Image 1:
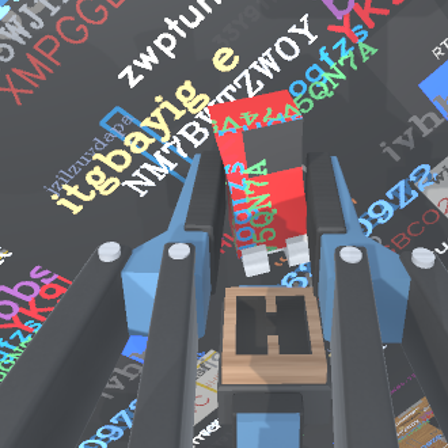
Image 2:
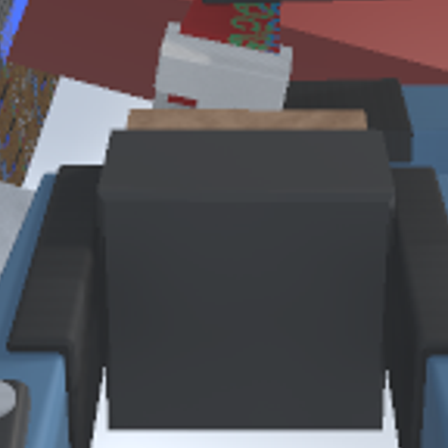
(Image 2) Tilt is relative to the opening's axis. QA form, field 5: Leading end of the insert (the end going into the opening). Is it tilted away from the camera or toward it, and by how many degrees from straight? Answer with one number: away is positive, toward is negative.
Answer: 7°
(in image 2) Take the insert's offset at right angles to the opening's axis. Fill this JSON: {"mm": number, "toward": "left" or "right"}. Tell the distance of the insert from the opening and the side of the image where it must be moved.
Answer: {"mm": 5, "toward": "right"}
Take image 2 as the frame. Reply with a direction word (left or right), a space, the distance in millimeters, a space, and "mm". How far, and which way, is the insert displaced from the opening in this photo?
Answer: left 5 mm
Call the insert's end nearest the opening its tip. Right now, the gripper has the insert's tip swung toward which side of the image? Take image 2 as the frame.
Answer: Left
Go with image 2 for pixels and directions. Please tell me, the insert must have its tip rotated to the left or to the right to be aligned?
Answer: To the right.
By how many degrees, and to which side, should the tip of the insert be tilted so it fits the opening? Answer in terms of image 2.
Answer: 5° to the right
